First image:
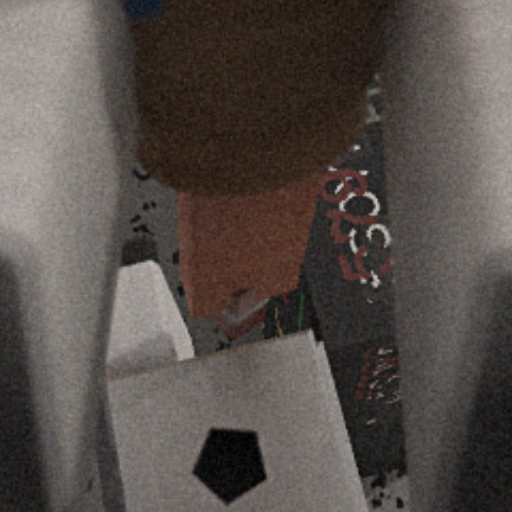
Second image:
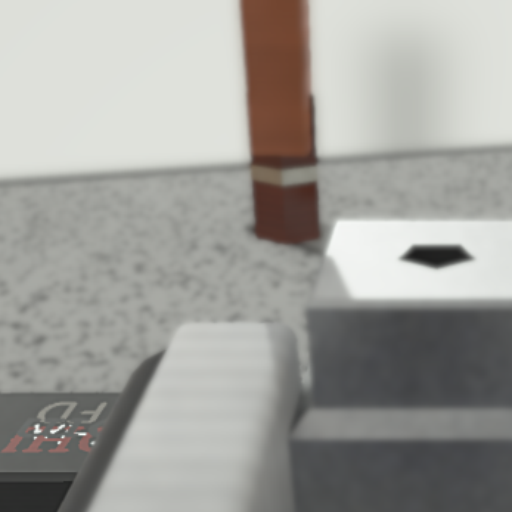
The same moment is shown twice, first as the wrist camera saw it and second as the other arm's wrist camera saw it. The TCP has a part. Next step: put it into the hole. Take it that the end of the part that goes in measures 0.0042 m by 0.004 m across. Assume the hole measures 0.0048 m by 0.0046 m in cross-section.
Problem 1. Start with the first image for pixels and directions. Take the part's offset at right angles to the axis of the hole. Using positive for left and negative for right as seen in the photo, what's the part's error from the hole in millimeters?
-1 mm

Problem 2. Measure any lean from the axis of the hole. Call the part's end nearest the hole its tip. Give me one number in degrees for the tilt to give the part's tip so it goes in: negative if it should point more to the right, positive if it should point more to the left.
-3°

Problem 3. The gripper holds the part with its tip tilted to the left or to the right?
The tip is tilted to the left.

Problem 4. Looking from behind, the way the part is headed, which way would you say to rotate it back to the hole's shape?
Clockwise.

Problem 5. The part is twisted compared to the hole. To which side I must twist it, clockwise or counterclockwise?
Clockwise

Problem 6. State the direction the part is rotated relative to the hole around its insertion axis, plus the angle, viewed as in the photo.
counterclockwise, 4°

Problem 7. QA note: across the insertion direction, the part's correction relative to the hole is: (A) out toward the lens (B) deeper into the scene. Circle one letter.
A

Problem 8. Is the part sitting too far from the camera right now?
Yes
